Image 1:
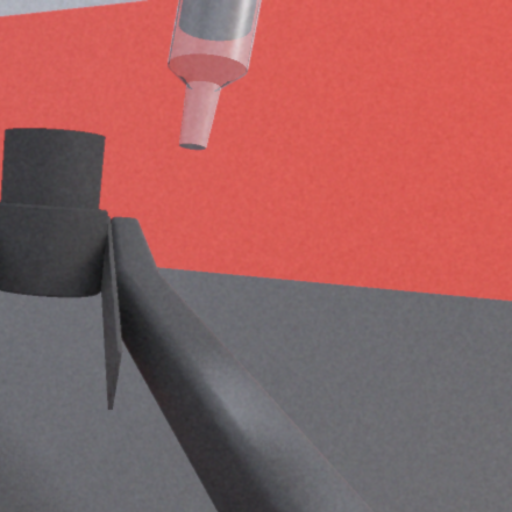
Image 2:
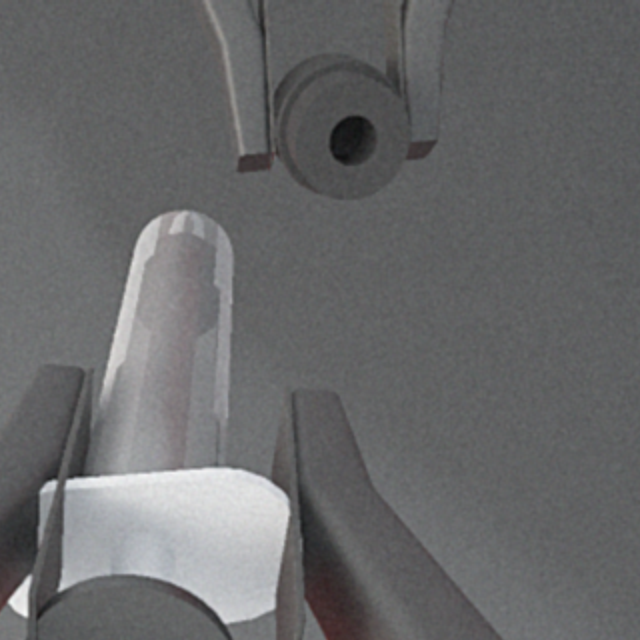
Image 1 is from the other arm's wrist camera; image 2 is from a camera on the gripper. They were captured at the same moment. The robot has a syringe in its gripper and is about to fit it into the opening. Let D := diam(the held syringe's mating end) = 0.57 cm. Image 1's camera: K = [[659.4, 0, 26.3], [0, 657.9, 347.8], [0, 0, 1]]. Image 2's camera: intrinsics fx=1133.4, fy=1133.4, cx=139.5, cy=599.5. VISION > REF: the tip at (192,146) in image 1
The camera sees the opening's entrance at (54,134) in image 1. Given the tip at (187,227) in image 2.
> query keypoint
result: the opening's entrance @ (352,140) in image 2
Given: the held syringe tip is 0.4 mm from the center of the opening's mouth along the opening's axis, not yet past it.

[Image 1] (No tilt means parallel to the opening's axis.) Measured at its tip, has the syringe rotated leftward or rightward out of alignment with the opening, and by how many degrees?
Leftward, 4°
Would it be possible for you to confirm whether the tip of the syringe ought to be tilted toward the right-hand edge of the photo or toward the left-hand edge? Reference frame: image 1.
It ought to be tilted toward the right-hand edge.
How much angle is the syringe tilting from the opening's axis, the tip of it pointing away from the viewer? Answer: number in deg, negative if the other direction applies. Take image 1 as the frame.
-7
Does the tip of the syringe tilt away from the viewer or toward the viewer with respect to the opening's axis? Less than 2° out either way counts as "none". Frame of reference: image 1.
Toward
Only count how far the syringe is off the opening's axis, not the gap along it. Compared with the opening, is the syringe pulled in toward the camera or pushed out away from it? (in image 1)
Pushed out
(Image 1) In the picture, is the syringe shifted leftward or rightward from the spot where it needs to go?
It's shifted rightward.
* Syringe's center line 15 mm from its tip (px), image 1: (209,56)
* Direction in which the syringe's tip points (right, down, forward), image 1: [-0.16, 0.98, 0.11]
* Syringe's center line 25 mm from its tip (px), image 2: (179,293)
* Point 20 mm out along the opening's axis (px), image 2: (379,164)
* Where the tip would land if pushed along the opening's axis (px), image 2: (187,227)
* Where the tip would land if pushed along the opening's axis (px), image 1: (192,149)
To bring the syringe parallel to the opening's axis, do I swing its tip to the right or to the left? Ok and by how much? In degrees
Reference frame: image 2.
5° left
